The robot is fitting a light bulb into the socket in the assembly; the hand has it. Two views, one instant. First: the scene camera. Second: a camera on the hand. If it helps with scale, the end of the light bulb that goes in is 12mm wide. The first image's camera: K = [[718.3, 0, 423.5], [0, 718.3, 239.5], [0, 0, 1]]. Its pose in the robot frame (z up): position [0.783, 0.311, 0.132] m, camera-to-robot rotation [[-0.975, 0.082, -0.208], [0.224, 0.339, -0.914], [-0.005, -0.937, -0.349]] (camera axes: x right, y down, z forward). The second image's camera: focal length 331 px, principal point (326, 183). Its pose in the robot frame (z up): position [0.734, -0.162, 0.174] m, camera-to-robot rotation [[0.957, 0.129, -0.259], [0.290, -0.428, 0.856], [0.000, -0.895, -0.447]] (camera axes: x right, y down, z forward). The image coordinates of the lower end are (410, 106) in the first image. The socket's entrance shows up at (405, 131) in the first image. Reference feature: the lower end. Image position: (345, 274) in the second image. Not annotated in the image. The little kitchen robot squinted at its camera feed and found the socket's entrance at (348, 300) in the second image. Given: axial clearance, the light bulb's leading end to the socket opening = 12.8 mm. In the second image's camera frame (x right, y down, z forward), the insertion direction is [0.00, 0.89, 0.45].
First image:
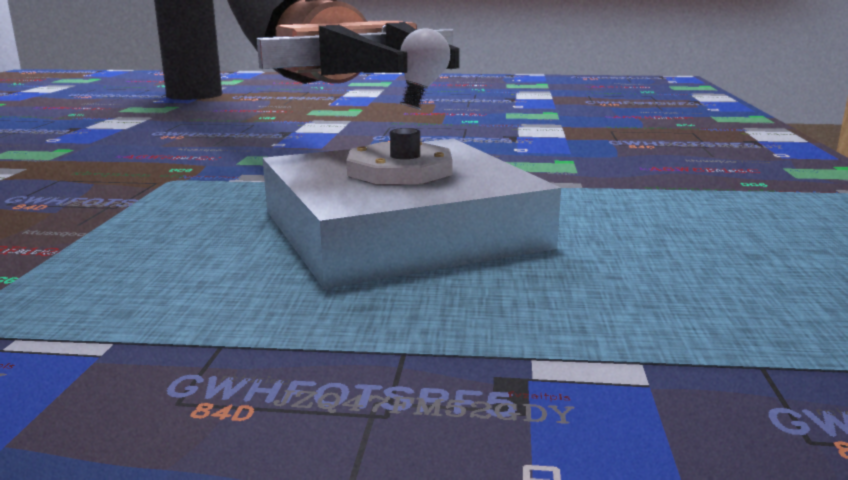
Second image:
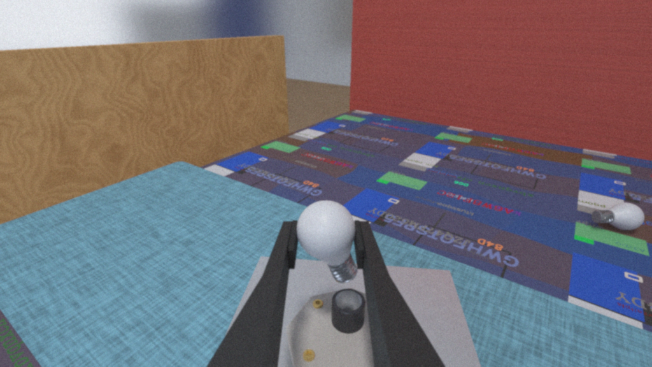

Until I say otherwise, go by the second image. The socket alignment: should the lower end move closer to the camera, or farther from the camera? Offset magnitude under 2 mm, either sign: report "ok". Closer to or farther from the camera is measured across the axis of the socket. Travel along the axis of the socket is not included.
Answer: closer

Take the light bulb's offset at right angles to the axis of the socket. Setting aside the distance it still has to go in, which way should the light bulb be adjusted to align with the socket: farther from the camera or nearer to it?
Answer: Nearer

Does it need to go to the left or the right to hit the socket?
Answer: right

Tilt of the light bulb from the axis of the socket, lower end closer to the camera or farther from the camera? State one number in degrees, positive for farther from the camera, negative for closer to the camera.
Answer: 3

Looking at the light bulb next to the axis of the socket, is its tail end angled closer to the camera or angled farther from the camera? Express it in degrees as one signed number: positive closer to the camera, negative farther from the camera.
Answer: 3

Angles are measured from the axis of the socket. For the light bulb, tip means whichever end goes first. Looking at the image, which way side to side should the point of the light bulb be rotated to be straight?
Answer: Left

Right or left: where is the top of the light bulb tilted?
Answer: left
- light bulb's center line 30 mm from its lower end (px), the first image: (427, 48)
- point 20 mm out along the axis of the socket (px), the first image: (404, 91)
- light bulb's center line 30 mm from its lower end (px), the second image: (323, 224)
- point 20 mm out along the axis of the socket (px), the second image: (349, 267)
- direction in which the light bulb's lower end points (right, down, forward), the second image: [0.34, 0.83, 0.44]
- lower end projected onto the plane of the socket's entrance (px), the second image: (345, 294)
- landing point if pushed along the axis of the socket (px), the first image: (410, 131)

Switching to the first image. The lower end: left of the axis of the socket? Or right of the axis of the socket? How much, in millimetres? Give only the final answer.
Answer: right, 2.9 mm

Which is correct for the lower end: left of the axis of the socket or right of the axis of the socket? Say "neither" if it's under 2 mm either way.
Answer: right

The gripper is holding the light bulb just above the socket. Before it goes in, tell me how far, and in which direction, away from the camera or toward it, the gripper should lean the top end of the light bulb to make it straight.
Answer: 11 degrees, toward the camera

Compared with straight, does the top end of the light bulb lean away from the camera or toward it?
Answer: away
